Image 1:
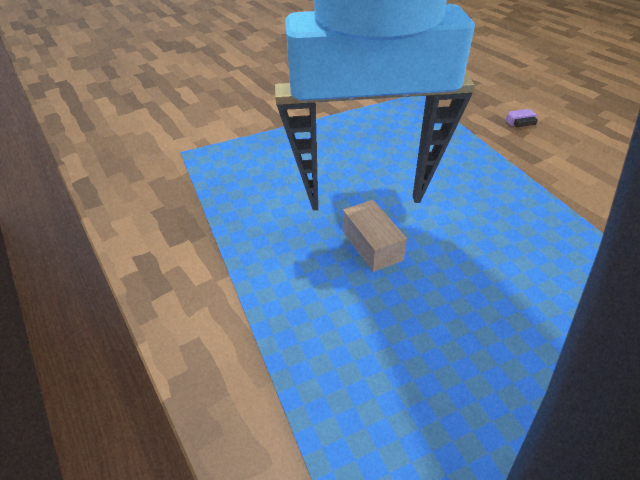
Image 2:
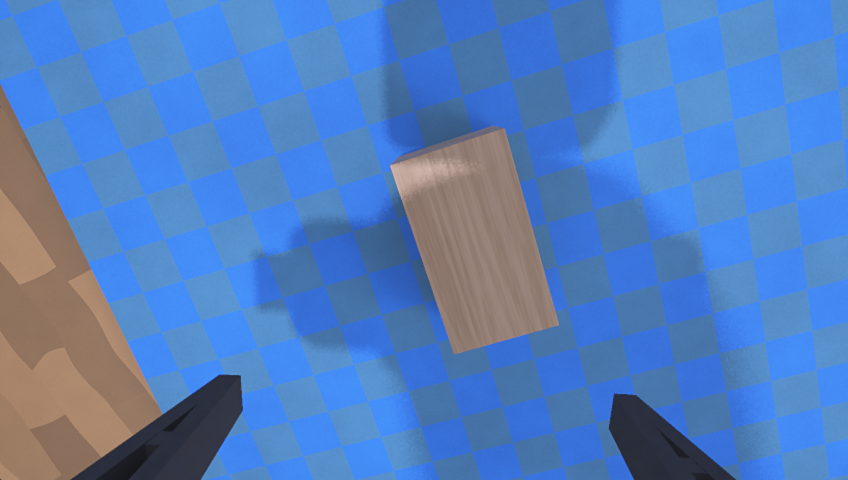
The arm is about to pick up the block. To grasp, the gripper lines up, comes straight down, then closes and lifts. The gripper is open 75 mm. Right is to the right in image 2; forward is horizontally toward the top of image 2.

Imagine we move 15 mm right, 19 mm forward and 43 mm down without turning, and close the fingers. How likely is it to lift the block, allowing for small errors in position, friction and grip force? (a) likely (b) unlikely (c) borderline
c

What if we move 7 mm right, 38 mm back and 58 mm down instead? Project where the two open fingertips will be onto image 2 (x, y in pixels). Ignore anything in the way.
(339, 397) and (560, 408)

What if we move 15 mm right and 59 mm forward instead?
(293, 93) and (731, 110)
